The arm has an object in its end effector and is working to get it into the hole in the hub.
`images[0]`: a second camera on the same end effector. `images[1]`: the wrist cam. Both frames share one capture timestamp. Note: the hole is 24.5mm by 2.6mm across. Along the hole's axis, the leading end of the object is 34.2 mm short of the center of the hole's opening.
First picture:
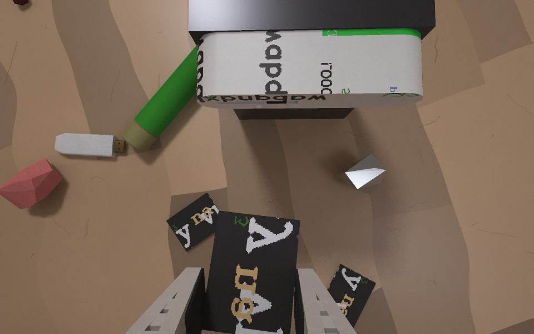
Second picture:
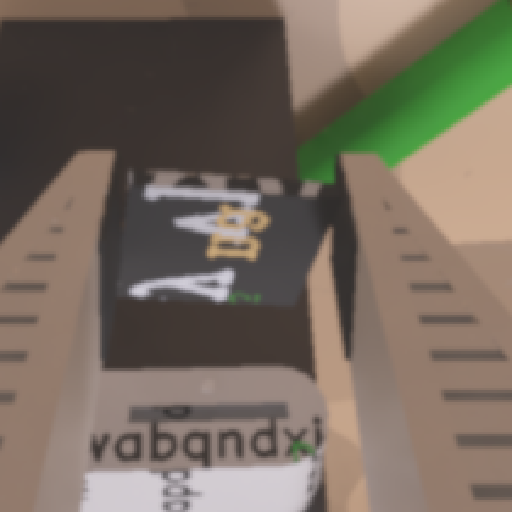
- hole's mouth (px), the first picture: [257, 102]
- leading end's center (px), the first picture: [259, 215]
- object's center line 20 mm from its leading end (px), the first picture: [250, 287]
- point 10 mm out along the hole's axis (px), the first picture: [257, 135]
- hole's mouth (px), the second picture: [208, 412]
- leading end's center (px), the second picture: [205, 294]
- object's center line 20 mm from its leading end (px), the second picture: [224, 230]
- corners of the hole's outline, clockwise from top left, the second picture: [129, 406], [287, 402], [288, 419], [128, 423]
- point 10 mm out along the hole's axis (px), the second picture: [209, 378]
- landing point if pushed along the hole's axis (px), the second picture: [204, 421]
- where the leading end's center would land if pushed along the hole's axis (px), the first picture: [259, 101]

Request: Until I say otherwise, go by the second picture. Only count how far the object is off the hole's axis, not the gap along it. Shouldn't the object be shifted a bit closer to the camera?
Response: No

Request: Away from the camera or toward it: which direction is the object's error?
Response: Toward the camera.

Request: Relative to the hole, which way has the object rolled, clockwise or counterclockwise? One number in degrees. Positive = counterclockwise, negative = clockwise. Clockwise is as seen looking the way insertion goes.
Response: -1

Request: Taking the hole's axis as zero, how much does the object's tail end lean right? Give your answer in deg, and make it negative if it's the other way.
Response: 6

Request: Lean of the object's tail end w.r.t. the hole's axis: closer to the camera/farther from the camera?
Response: closer

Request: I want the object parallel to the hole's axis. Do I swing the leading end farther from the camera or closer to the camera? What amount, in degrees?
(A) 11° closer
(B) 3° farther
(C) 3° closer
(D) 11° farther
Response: A

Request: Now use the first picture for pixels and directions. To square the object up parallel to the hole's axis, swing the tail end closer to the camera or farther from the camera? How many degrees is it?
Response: 11° farther

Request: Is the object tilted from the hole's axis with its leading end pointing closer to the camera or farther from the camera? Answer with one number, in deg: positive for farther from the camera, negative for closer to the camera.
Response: 11
